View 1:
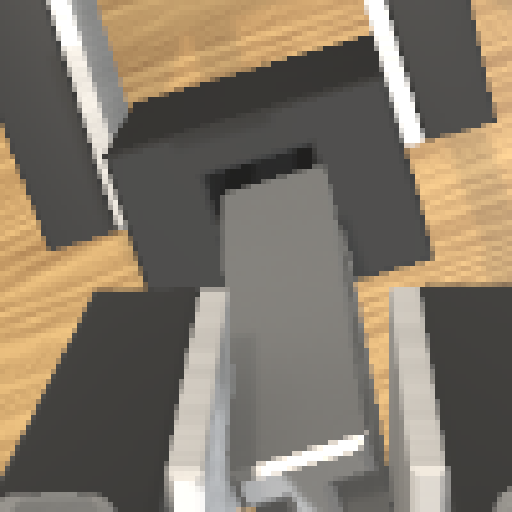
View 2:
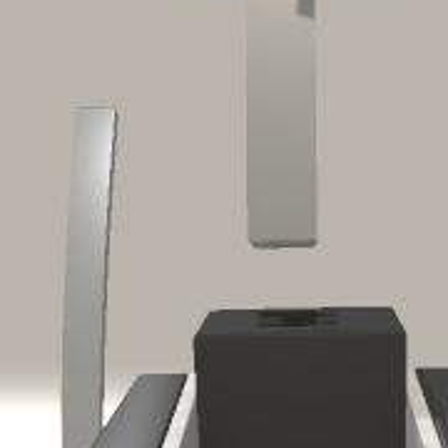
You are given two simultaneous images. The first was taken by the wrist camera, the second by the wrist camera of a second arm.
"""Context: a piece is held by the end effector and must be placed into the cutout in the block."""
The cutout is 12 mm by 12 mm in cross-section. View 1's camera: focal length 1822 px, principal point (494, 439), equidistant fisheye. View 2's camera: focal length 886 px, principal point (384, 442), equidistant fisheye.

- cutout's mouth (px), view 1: (272, 213)
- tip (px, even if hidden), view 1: (287, 222)
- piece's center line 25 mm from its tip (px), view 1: (297, 323)
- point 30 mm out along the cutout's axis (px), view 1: (265, 285)
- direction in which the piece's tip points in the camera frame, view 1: [-0.14, -0.47, 0.87]
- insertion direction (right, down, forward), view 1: [-0.09, -0.34, 0.93]
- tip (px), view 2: (283, 246)
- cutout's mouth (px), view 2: (299, 318)
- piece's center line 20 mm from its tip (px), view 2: (282, 121)
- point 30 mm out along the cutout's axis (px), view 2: (297, 130)
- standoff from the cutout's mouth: 11.7 mm
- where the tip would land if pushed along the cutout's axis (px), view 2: (285, 319)
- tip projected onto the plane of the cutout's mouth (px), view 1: (289, 197)
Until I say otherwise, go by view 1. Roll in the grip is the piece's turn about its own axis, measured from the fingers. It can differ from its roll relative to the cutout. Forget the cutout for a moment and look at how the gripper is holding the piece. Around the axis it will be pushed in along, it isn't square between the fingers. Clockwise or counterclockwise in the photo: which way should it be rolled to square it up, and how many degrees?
clockwise, 15.5 degrees
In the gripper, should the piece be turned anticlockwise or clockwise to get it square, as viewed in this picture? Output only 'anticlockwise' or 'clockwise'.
clockwise
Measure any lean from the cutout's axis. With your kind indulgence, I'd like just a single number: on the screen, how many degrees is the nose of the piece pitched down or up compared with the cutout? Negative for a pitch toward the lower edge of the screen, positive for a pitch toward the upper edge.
+8.2°
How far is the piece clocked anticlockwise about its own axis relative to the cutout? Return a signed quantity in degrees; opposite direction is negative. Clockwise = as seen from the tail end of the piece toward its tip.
0.0
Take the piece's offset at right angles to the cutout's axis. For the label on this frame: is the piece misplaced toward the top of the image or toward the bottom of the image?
Top
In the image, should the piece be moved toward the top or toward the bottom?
Bottom
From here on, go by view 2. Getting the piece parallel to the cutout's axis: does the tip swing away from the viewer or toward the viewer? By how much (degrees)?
8.6 degrees away
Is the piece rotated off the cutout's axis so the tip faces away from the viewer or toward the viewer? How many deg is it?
8.6 degrees toward
